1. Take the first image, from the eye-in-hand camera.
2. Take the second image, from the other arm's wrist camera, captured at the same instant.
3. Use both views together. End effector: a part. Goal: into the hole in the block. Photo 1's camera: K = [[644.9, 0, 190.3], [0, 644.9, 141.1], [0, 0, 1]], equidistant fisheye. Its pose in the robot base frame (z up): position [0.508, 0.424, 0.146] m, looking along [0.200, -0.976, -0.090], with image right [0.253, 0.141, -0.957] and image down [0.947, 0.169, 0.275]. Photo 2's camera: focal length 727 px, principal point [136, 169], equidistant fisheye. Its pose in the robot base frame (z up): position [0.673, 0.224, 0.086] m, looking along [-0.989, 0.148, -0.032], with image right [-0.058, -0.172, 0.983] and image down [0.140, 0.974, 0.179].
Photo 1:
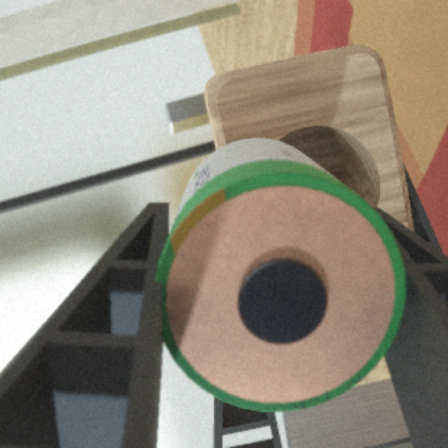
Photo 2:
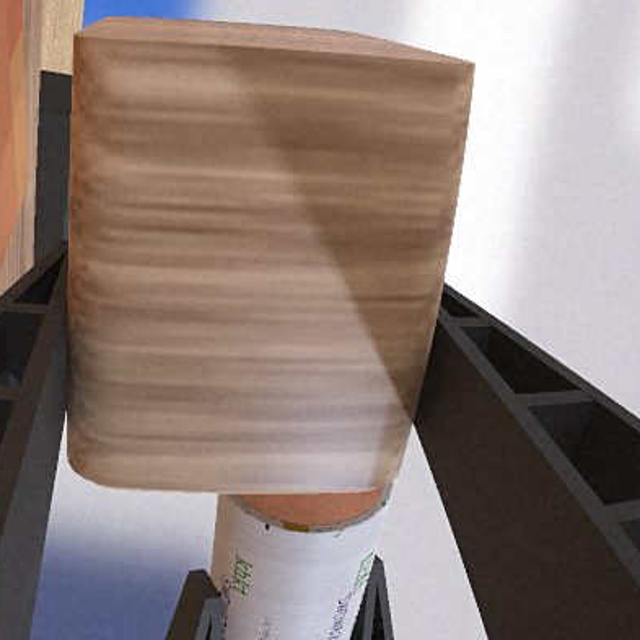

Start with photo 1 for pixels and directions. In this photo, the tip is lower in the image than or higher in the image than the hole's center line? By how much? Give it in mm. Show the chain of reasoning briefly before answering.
Tip at [256, 212], hole at [317, 191]
Gap along the axis ≈ 21.0 mm
Pushed straight in, it lands at [248, 194]
Its miss has a component of 3.2 px toward the bottom of the picture
Scale that way ≈ 3.88 px/mm
Offset = 3.2 / 3.88 = 0.8 mm
Final answer: 0.8 mm lower
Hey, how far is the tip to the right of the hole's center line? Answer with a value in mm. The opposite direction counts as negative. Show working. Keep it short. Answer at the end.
Tip at [256, 212], hole at [317, 191]
Gap along the axis ≈ 21.0 mm
Pushed straight in, it lands at [248, 194]
Its miss has a component of 69.0 px to the left
Scale that way ≈ 3.9 px/mm
Offset = 69.0 / 3.9 = 17.7 mm
Final answer: -17.7
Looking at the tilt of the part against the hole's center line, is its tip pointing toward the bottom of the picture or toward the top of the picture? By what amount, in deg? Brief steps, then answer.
Tip at [256, 212]
50 mm back along its center line: [275, 276]
If it were straight, that would be at [290, 284]
The difference has a component of 8.2 px toward the top of the picture
At about 6.53 px/mm, that's 8.2 / 6.53 = 1.3 mm
Its back end leans asin(1.3 / 50) = 1° that way, so its tip points toward the bottom of the picture
Final answer: 1° down
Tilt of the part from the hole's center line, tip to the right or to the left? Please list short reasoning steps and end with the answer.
Tip at [256, 212]
50 mm back along its center line: [275, 276]
If it were straight, that would be at [290, 284]
The difference has a component of 14.8 px to the left
At about 6.83 px/mm, that's 14.8 / 6.83 = 2.2 mm
Its back end leans asin(2.2 / 50) = 3° that way, so its tip points to the right
Final answer: Right
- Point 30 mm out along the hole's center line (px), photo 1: [344, 216]
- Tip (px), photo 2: [307, 471]
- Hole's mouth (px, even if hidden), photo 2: [228, 384]
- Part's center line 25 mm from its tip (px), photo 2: [291, 561]
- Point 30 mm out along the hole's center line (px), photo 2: [211, 517]
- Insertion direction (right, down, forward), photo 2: [0.04, -0.97, -0.24]
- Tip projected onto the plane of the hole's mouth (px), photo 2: [325, 376]
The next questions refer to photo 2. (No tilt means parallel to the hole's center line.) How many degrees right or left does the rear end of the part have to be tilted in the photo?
2° left.
